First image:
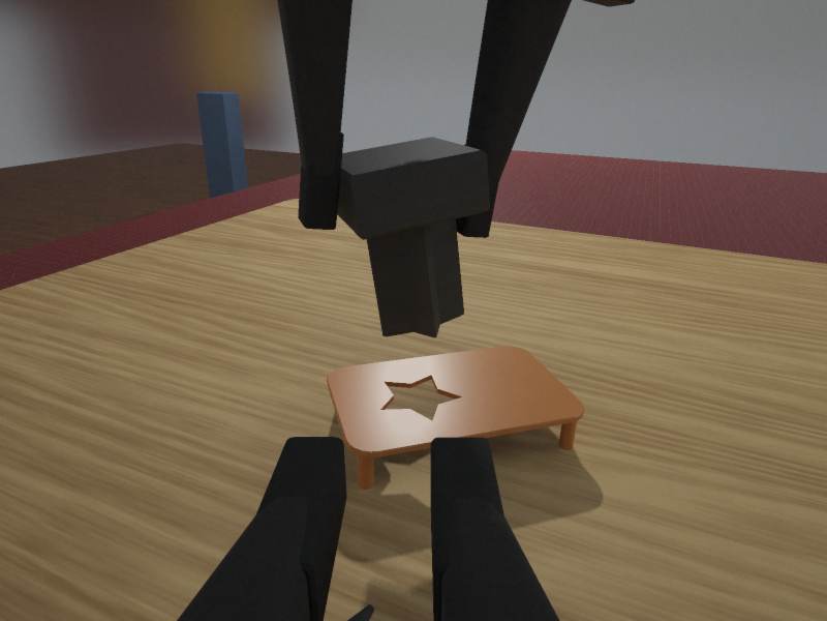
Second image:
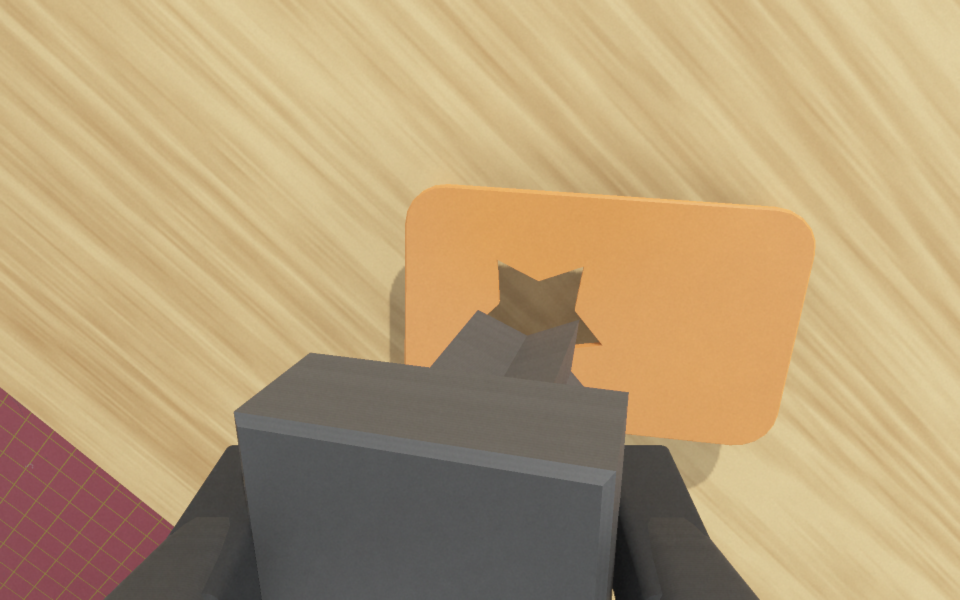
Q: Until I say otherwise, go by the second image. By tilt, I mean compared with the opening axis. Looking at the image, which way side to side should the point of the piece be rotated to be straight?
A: Left
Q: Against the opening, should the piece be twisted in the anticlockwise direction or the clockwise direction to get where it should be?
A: clockwise
